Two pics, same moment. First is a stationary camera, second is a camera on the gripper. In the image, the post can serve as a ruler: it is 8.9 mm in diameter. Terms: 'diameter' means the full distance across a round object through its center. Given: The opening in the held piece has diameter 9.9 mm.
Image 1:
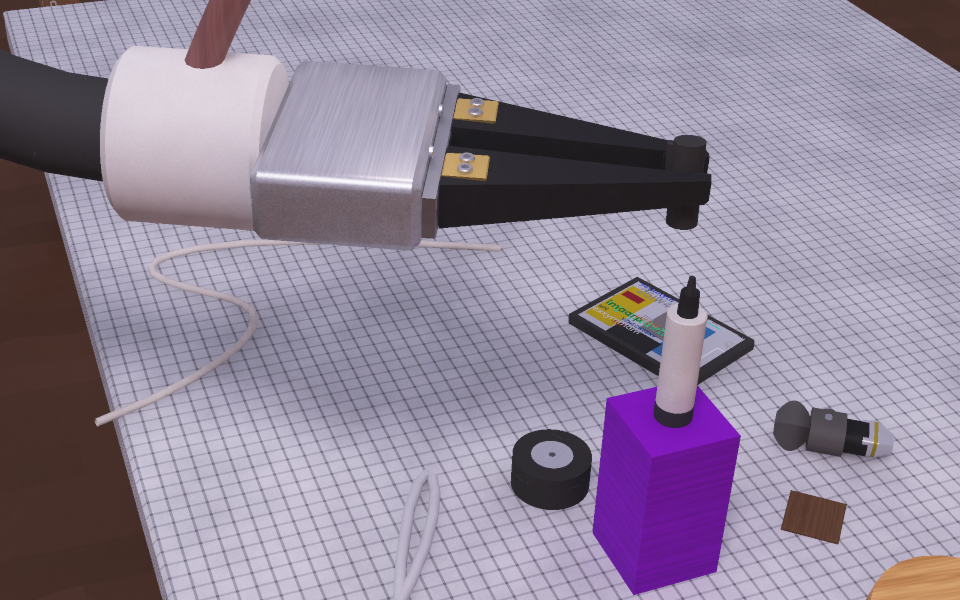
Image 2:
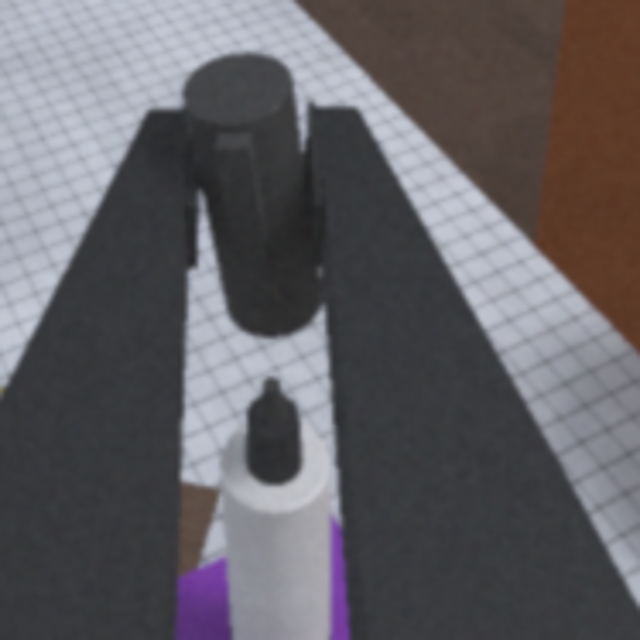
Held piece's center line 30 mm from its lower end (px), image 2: (243,123)
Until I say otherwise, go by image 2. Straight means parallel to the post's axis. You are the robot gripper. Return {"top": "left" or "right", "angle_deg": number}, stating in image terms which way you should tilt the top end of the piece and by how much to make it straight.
{"top": "right", "angle_deg": 5}
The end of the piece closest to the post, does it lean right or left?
It leans right.
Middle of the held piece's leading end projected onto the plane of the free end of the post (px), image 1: (674,277)
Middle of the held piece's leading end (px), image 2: (274,300)
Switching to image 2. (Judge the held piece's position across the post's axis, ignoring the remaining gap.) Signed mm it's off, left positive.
-1 mm
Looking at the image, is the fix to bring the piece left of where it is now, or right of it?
The fix is to bring it left.
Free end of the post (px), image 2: (271,383)
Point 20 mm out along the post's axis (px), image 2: (267,287)
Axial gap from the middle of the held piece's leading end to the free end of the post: 26 mm
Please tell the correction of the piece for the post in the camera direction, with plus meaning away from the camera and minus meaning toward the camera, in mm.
+7 mm
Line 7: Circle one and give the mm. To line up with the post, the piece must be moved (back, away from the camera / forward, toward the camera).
Back, away from the camera, 7 mm
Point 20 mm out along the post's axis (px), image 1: (698,235)
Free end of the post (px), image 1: (692,277)
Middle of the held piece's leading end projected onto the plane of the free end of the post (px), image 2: (278,427)
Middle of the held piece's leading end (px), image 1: (681,223)
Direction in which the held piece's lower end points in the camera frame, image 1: [-0.02, 0.88, 0.48]
